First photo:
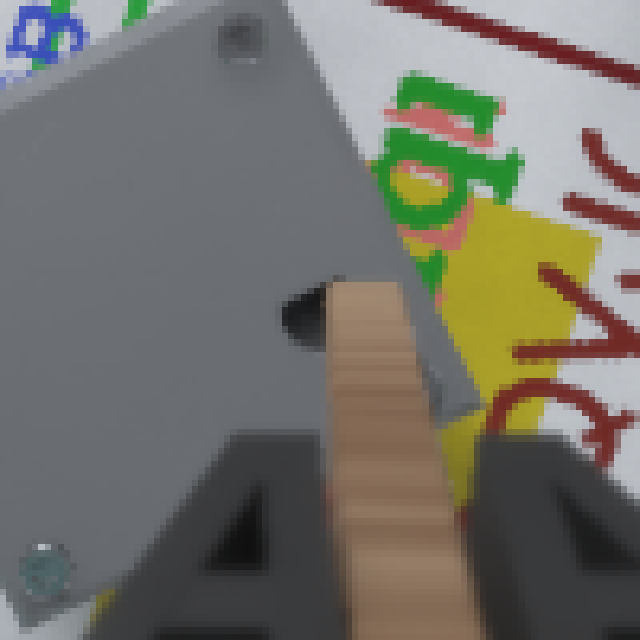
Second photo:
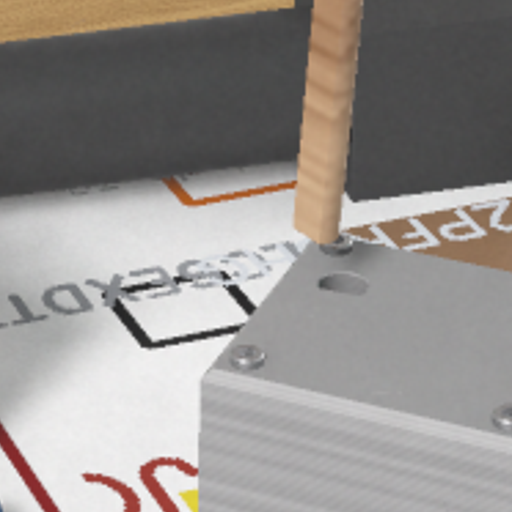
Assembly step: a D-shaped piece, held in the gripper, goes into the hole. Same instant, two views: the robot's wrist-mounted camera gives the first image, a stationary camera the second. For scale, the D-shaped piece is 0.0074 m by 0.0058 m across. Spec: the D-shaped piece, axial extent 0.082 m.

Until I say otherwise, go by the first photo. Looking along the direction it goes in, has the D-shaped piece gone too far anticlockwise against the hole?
No

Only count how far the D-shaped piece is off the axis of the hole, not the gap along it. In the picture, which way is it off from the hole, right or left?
right

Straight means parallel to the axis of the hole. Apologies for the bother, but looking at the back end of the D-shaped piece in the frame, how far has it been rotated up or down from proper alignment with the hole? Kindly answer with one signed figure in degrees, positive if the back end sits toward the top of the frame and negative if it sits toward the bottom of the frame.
-2°

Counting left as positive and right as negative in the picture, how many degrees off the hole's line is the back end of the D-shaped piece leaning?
4°

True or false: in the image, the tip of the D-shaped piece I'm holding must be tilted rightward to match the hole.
False

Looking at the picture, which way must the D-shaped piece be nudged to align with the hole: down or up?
Down

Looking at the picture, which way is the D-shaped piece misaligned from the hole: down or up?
Up
